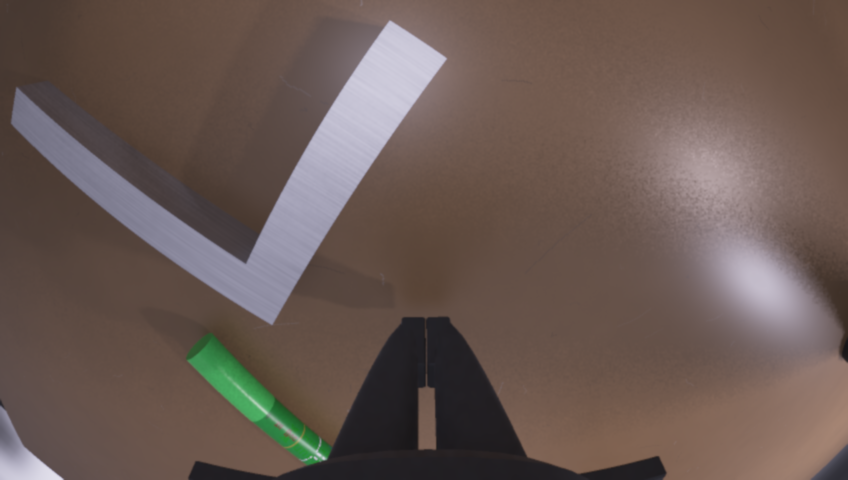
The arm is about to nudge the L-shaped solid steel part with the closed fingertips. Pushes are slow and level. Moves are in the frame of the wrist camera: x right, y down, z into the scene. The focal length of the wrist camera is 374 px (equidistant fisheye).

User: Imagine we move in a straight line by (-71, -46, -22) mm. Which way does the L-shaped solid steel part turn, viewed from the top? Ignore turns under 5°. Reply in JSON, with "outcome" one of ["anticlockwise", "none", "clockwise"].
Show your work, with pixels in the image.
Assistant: The push goes from (425, 328) to (195, 187).
In the image, it goes mostly left.
The center of mass is at (186, 176).
The push's line passes through the center of mass.
Pushing left, through the center of mass, slides it with almost no turn.
Answer: {"outcome": "none"}
